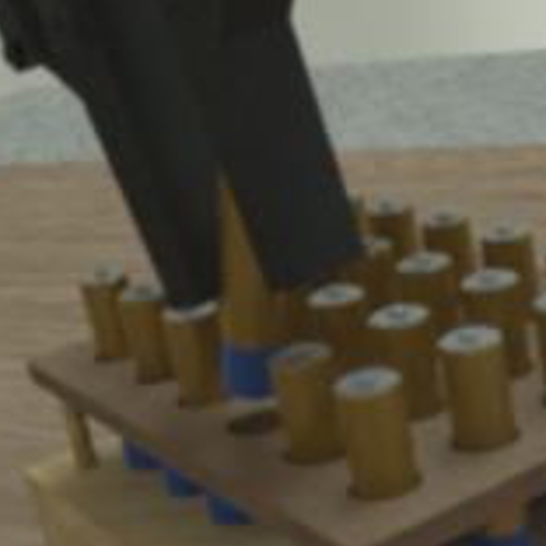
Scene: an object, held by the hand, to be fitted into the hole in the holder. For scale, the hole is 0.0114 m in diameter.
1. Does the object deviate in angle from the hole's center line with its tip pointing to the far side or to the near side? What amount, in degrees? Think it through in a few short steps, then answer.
If it were straight, the object would be seen about 69° from end-on
It's seen about 58° from end-on
Its tail end leans 69 - 58 = 11° to the near side, so its tip points to the far side
Answer: 11° to the far side
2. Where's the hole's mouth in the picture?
(260, 420)
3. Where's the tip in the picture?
(254, 386)
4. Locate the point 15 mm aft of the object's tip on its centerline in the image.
(253, 312)
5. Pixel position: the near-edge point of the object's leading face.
(256, 401)
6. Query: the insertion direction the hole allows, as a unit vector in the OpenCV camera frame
[0.16, 0.91, 0.39]
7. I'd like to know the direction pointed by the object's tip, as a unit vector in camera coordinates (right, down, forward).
[-0.04, 0.84, 0.54]
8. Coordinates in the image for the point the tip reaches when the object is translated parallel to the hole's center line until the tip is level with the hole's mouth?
(261, 420)
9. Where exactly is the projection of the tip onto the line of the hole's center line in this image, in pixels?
(252, 386)
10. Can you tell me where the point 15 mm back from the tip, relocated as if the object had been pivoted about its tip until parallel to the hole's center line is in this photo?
(236, 307)
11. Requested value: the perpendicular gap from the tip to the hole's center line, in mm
0.3
